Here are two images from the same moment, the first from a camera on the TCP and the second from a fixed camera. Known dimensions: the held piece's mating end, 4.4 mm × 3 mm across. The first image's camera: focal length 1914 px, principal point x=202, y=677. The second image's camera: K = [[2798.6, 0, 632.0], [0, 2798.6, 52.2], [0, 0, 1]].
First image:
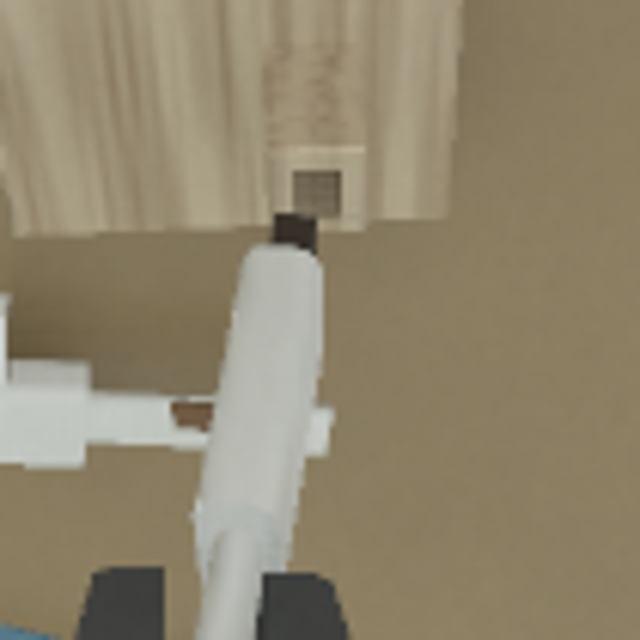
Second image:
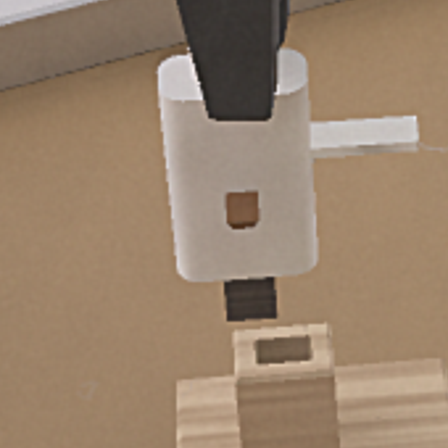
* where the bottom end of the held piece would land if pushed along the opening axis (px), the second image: x=256, y=363
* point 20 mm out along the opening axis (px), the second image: x=267, y=165
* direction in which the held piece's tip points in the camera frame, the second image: [-0.04, 0.74, 0.67]
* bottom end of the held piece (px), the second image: x=251, y=308
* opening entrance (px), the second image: x=283, y=350
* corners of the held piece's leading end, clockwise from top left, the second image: x=225, y=297, x=276, y=293, x=277, y=318, x=227, y=322

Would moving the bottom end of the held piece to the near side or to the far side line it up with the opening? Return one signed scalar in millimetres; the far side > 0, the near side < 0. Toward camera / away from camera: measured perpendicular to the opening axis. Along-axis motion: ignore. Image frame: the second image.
1.5

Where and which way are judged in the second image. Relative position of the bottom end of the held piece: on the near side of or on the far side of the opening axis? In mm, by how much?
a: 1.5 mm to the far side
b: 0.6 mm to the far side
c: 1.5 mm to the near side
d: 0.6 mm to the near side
c
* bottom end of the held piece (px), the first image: x=296, y=235

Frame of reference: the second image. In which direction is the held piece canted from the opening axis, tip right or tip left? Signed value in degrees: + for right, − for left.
0
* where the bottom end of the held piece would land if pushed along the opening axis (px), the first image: x=294, y=172
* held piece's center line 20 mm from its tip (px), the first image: x=256, y=461
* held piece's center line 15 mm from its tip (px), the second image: x=241, y=185

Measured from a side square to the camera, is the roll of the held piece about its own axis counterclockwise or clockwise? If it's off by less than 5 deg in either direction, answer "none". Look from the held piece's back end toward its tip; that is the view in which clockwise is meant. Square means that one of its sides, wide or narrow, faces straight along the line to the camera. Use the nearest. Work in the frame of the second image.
none
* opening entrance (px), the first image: x=316, y=195
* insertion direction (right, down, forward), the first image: [0.00, -0.86, 0.51]
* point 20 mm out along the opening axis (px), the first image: x=325, y=408
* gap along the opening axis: 6.2 mm

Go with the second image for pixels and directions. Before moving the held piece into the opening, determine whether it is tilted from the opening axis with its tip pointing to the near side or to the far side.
far side

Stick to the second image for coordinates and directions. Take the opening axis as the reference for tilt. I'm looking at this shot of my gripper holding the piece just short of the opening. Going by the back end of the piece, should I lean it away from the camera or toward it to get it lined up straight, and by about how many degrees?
Away from the camera, 9°
